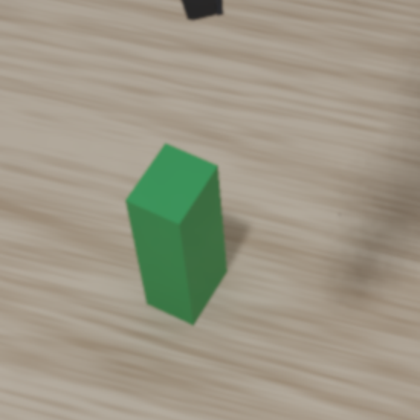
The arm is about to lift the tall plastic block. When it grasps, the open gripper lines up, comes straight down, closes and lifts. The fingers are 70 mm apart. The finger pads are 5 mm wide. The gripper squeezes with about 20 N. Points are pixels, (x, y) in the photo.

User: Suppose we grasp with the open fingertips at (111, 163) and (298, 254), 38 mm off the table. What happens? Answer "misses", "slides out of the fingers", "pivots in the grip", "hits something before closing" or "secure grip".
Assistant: secure grip
